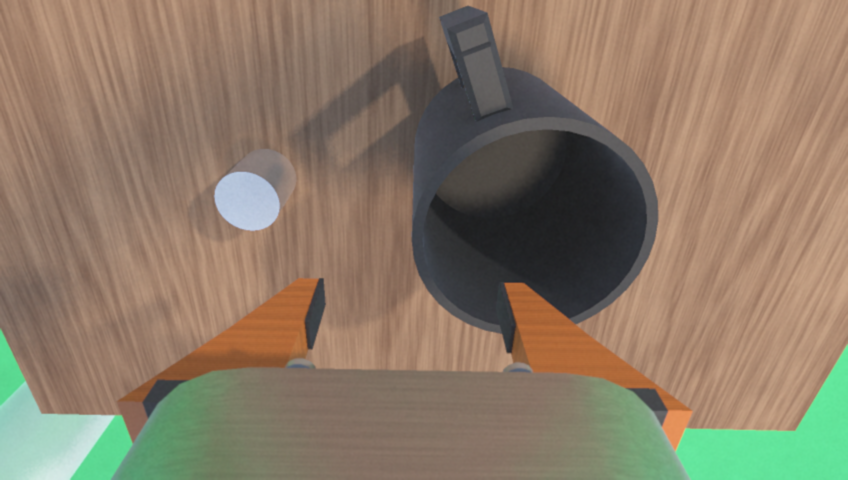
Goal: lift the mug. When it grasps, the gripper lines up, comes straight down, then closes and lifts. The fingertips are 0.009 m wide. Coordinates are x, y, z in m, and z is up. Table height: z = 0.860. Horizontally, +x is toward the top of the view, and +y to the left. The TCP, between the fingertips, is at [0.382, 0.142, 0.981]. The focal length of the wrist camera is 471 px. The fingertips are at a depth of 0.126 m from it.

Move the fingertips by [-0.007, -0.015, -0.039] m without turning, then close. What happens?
It's held firmly, and lifts cleanly.
